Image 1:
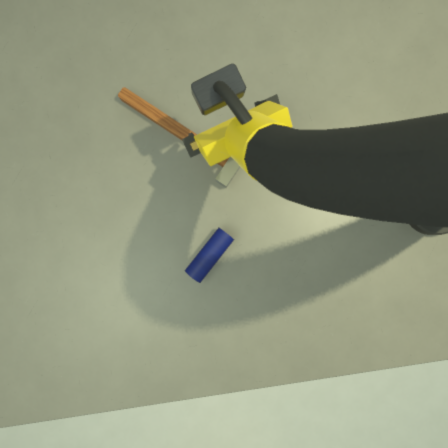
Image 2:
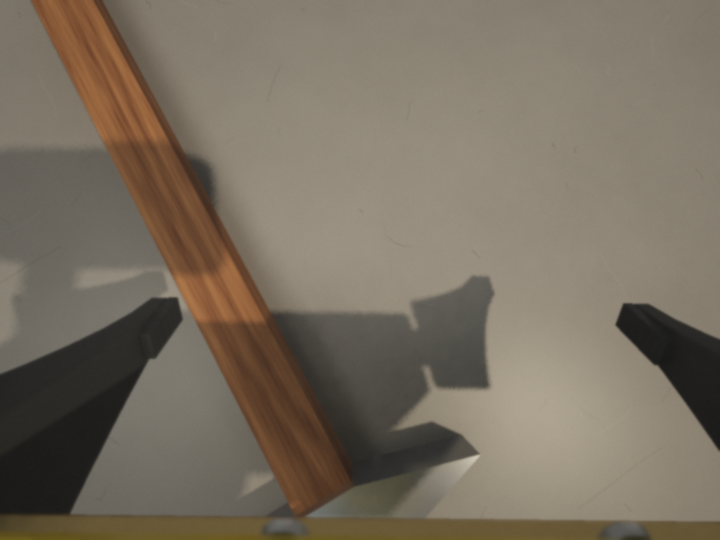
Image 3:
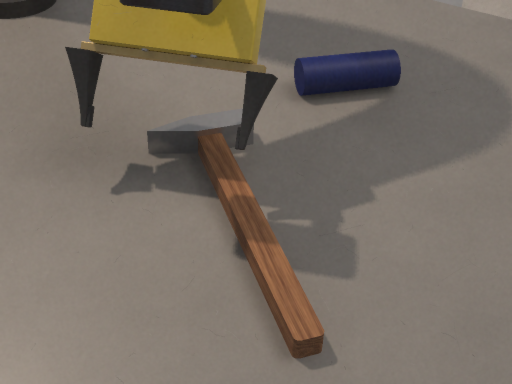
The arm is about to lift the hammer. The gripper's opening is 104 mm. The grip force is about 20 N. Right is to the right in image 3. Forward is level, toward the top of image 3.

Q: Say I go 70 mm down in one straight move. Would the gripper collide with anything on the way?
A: Yes
